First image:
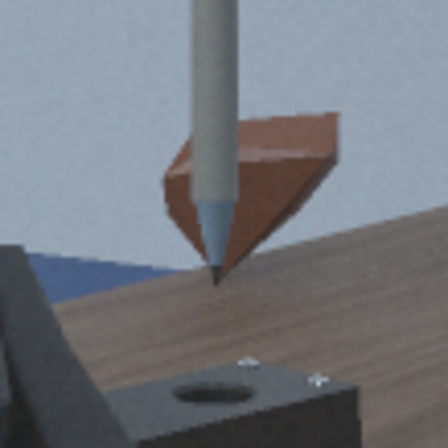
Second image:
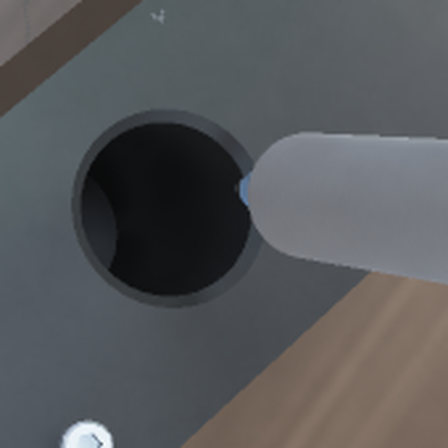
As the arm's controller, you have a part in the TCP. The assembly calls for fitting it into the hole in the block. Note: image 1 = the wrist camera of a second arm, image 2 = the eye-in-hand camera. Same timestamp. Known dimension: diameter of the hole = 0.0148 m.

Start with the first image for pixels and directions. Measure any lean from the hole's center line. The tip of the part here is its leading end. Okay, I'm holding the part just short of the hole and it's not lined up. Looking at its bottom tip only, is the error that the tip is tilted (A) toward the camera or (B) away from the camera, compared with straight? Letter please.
A
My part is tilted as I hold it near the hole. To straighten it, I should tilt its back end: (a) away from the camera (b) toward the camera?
b
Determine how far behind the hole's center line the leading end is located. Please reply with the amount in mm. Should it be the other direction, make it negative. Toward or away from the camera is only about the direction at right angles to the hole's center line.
0
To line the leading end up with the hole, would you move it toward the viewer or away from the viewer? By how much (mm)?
0 mm
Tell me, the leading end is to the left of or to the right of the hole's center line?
Right
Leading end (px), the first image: (216, 285)
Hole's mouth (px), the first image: (214, 393)
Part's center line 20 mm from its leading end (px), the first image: (215, 180)
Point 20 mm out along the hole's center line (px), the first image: (211, 290)
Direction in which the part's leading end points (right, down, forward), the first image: [0.01, 1.00, -0.01]
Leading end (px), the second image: (240, 188)
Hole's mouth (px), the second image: (171, 208)
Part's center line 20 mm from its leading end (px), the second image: (325, 197)
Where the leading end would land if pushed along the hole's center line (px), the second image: (159, 203)
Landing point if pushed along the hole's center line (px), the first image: (219, 393)
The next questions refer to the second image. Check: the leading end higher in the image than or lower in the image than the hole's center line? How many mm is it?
1 mm higher
